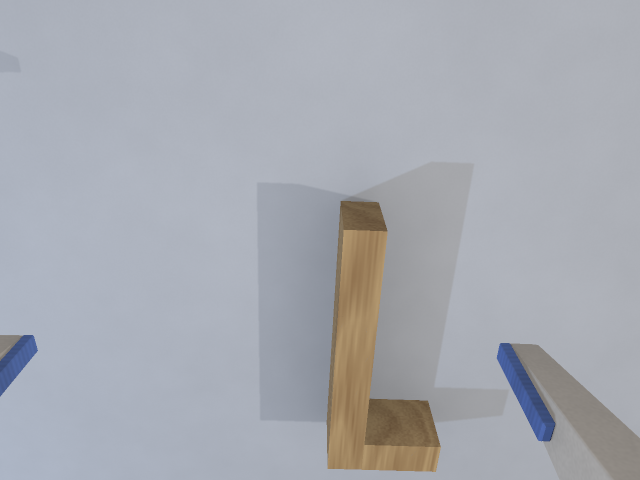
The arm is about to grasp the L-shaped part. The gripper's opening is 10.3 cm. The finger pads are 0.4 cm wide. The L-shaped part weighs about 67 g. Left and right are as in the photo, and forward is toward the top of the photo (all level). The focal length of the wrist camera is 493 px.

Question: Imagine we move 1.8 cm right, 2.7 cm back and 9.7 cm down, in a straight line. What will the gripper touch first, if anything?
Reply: Nothing

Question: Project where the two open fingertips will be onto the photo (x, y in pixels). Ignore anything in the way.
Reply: (214, 252) and (456, 256)

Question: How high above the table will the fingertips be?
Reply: 3.3 cm
